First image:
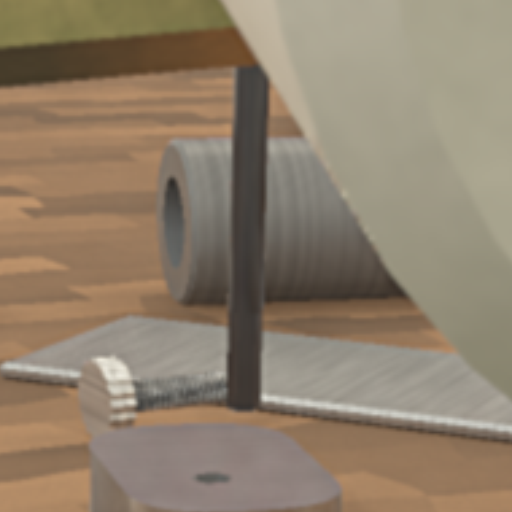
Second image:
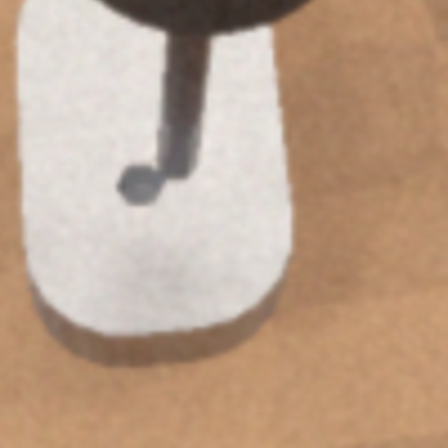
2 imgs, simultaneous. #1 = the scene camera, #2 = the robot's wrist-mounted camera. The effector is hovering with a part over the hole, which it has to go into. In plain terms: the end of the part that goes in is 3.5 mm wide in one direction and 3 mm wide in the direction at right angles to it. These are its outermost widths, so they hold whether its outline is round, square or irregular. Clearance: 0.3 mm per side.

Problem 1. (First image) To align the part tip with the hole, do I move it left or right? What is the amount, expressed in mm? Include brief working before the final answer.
Leading end at [243, 409], hole at [211, 478]
Gap along the axis ≈ 7.5 mm
Pushed straight in, it lands at [242, 481]
Its miss has a component of 30.9 px right
Scale that way ≈ 9.95 px/mm
Offset = 30.9 / 9.95 = 3.1 mm
Final answer: left, 3.1 mm
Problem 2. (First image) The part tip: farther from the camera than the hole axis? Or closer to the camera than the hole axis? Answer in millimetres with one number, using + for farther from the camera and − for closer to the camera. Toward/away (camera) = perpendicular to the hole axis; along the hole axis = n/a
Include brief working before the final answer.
The first image: leading end at [243, 409], hole at [211, 478]
The second image: leading end at [176, 165], hole at [140, 184]
Let g be the gap along the axis, d the offset away from the first image's camera, and s the offset to the right in the first image
s ≈ 3.1 mm
In the first image it looks 6.9 mm out along the axis: 0.96 g + 0.26 d = 6.9
In the second image it looks 1.5 mm out along the axis: 0.4 g + 0.9 d - 0.15 s = 1.5
Solving: g = 7.5 mm, d = -1.1 mm
Final answer: -1.1
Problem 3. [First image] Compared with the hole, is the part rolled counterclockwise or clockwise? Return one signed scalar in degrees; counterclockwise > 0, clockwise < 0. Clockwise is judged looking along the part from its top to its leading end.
-8
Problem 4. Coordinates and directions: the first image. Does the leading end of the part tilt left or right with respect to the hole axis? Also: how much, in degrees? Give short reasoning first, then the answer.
Leading end at [243, 409]
20 mm back along its center line: [248, 209]
If it were straight, that would be at [243, 209]
The difference has a component of 4.6 px right
At about 10.31 px/mm, that's 4.6 / 10.31 = 0.4 mm
Its top leans asin(0.4 / 20) = 1° that way, so its leading end points left
Final answer: left, 1°
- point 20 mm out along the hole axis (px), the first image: [211, 282]
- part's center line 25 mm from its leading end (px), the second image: [191, 14]
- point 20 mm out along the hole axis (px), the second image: [141, 74]
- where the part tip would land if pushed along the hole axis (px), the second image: [175, 203]
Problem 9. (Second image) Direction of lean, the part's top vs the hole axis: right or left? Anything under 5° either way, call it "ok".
ok
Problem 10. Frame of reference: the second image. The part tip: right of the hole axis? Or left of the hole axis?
right
